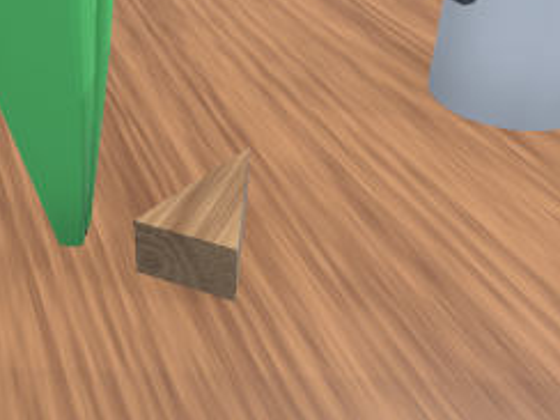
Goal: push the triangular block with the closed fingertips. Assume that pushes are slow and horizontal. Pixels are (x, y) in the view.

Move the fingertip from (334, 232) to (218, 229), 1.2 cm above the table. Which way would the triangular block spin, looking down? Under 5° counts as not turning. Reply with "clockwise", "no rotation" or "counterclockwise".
no rotation
